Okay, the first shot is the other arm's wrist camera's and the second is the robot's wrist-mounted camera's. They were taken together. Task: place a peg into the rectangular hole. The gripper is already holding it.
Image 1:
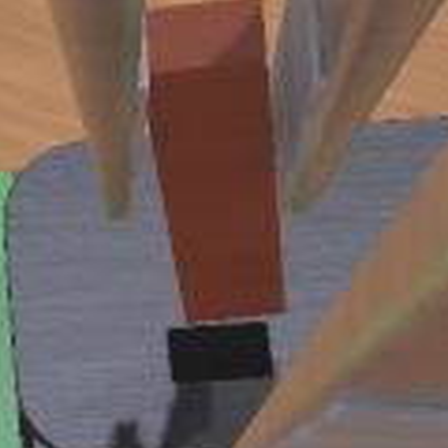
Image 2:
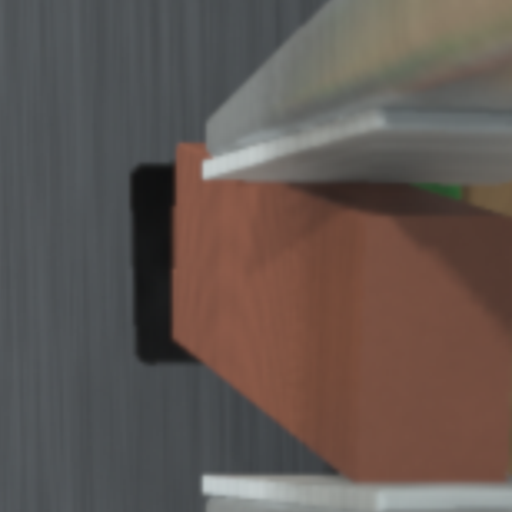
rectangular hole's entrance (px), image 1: (219, 352)
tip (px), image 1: (233, 293)
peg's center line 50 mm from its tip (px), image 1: (204, 69)
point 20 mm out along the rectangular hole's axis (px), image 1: (230, 281)
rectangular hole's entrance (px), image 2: (192, 262)
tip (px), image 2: (229, 242)
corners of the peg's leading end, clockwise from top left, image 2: (177, 142), (287, 143), (281, 341), (171, 340)
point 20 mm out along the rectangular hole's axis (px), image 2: (240, 250)
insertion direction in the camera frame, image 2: [-0.10, -0.01, 0.99]
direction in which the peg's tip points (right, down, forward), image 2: [-0.11, -0.16, 0.98]
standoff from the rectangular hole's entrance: 16.6 mm
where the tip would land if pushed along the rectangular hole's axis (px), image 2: (190, 252)
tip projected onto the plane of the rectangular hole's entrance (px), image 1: (224, 351)

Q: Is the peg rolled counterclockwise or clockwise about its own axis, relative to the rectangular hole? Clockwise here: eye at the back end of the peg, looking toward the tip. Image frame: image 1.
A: clockwise

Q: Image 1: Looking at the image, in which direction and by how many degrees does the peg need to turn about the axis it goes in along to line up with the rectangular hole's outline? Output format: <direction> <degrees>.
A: counterclockwise 2

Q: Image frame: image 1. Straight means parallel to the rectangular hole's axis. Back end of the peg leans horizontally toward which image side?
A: Left

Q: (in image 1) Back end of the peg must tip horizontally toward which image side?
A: Right

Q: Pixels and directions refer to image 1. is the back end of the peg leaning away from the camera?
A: no

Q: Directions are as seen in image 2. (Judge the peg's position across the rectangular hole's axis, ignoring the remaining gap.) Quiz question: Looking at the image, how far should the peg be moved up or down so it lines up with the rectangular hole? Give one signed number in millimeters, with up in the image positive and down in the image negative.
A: -0.7 mm
